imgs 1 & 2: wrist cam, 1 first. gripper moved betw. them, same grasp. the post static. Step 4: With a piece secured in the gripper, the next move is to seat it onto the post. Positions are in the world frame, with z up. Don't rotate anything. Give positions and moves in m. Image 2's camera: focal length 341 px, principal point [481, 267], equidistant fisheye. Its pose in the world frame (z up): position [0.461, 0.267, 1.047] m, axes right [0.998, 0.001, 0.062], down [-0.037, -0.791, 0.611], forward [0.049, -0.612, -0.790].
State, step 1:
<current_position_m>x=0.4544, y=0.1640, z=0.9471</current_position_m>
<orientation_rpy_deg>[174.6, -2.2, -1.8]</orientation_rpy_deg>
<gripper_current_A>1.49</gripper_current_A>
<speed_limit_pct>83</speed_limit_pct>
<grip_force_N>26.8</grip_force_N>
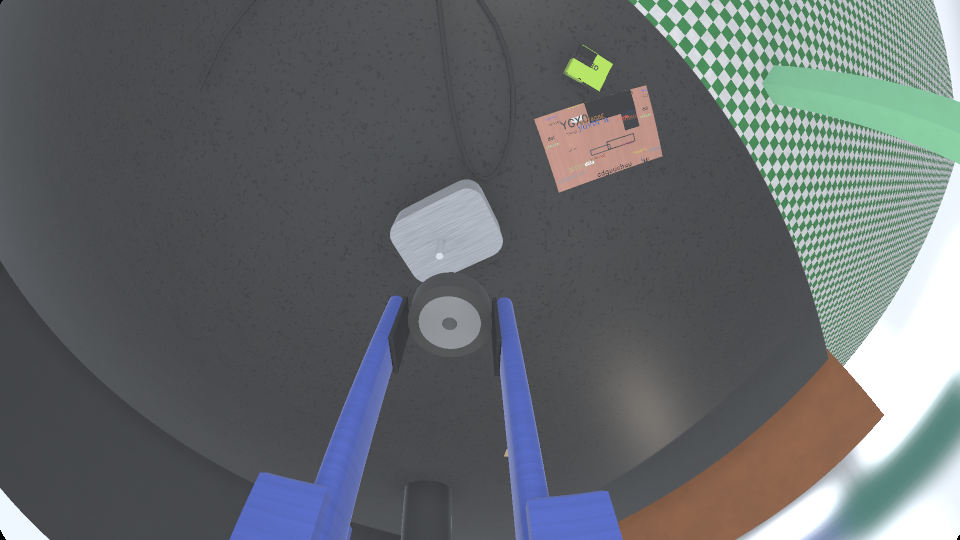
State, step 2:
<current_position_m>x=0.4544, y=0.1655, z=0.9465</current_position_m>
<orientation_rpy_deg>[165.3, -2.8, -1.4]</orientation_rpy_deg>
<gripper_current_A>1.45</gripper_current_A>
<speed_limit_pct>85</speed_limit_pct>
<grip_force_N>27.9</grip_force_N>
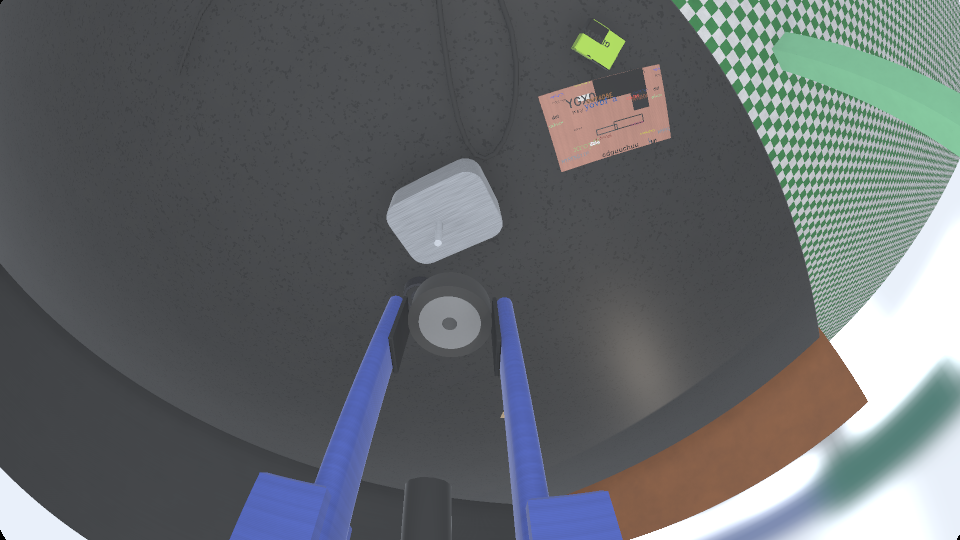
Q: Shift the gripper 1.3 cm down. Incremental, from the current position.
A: x=0.0000, y=0.0000, z=-0.0130
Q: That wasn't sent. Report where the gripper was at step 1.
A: x=0.4544, y=0.1640, z=0.9471
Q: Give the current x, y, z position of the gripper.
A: x=0.4544, y=0.1655, z=0.9465
